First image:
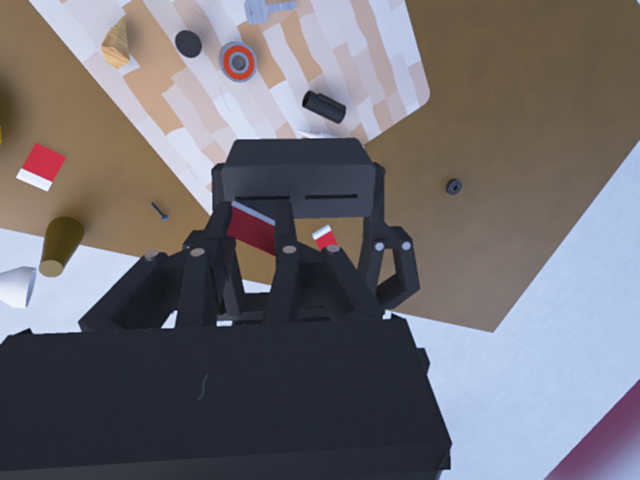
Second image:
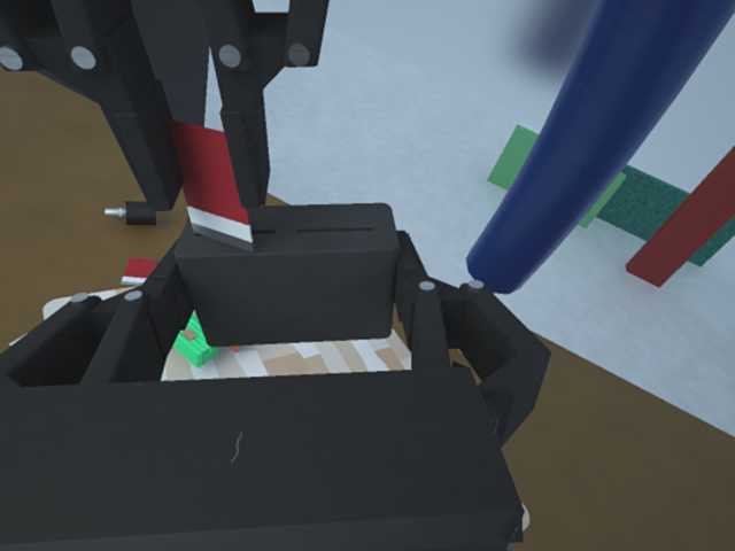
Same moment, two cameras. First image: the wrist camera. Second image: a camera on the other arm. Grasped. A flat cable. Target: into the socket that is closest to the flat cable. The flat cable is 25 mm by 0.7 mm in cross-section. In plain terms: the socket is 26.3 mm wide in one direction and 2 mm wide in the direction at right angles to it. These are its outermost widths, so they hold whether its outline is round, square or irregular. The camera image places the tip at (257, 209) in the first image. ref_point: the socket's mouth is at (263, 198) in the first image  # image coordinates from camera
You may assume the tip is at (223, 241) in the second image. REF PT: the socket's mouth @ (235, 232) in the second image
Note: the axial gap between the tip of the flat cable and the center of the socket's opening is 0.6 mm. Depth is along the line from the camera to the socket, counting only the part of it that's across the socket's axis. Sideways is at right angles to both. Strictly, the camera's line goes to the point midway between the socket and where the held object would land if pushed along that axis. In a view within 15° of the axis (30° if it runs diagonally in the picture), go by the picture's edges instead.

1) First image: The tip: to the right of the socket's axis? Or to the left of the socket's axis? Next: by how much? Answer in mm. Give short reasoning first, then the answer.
Tip at (257, 209), socket at (263, 198)
Gap along the axis ≈ 0.6 mm
Pushed straight in, it lands at (257, 209)
Its miss has a component of 4.2 px to the left
Scale that way ≈ 2.05 px/mm
Offset = 4.2 / 2.05 = 2.0 mm
Final answer: left, 2.0 mm
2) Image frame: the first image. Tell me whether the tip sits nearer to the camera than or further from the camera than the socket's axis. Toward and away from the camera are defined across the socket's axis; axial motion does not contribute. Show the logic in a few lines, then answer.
The first image: tip at (257, 209), socket at (263, 198)
The second image: tip at (223, 241), socket at (235, 232)
Let g be the gap along the axis, d the offset away from the first image's camera, and s the offset to the right in the first image
s ≈ -2.1 mm
In the first image it looks 5.8 mm out along the axis: 0.41 g + 0.91 d + 0.01 s = 5.8
In the second image it looks -2.2 mm out along the axis: 0.82 g - 0.52 d - 0.25 s = -2.2
Solving: g = 0.6 mm, d = 6.1 mm
Final answer: further
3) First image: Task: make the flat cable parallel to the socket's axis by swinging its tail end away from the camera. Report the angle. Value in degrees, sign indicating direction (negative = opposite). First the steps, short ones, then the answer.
Tip at (257, 209)
30 mm back along its center line: (253, 236)
If it were straight, that would be at (253, 240)
The difference has a component of 3.5 px nearer to the camera
At about 2.02 px/mm, that's 3.5 / 2.02 = 1.7 mm
Its tail end leans asin(1.7 / 30) = 3° that way, so its tip points further from the camera
Final answer: 3
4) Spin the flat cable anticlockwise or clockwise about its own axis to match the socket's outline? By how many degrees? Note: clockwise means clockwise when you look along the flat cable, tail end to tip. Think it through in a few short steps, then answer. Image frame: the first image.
Across its tip, its midline runs from (234, 198) to (278, 220)
Matched to the socket, that would run from (232, 210) to (281, 208)
So it's rolled about 31° clockwise
Final answer: anticlockwise, 31°
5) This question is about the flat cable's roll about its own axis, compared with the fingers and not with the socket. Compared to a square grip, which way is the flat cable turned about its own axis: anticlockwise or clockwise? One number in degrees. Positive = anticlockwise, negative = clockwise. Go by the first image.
-31
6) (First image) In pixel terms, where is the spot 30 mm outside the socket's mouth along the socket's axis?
(259, 227)
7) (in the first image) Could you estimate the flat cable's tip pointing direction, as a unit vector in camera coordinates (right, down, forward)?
[-0.10, -0.46, 0.88]
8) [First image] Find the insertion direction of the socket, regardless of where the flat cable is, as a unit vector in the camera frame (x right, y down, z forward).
[-0.08, -0.51, 0.86]
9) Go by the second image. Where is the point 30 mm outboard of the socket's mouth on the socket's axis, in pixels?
(217, 150)
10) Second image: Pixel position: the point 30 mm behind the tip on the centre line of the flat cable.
(204, 155)
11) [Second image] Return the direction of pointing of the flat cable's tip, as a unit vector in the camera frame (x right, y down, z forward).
[-0.03, 0.78, 0.63]
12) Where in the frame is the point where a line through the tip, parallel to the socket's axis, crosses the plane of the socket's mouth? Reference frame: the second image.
(223, 242)
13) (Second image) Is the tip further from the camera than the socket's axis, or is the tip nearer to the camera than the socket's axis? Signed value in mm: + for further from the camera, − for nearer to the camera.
-4.6
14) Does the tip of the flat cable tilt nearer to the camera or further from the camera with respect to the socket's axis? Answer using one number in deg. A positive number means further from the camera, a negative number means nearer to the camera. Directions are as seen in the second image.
-3
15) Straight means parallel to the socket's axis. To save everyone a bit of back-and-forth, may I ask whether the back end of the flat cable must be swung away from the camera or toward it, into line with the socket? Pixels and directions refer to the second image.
Toward
